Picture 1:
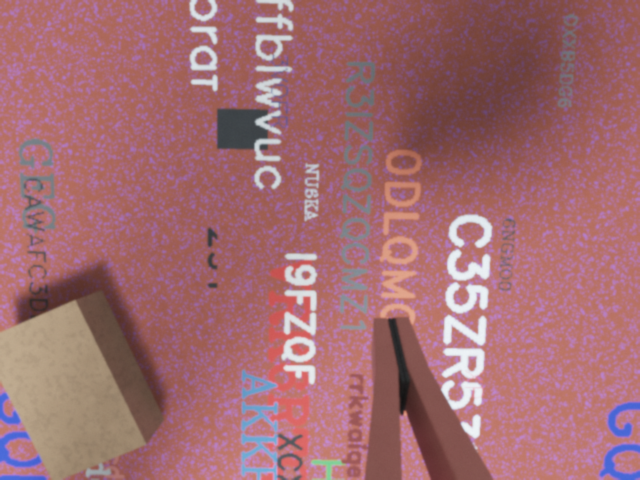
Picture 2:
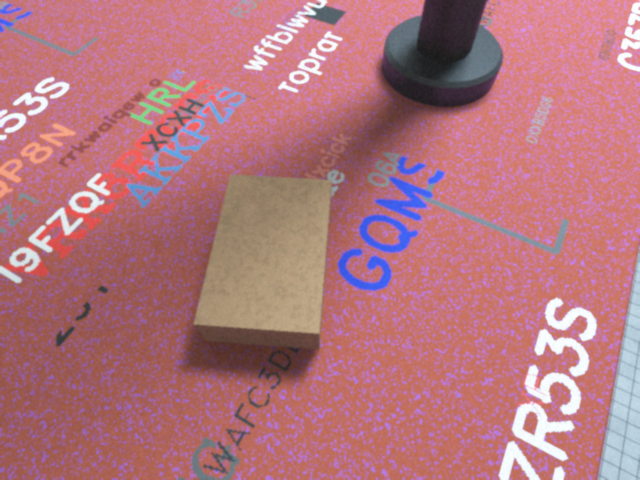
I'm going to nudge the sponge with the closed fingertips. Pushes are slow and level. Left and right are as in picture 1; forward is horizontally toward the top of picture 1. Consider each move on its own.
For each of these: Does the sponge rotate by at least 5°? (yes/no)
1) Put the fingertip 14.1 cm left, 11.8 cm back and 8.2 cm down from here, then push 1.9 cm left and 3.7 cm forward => no
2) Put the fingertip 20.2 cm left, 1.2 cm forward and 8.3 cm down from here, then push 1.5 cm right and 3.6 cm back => no
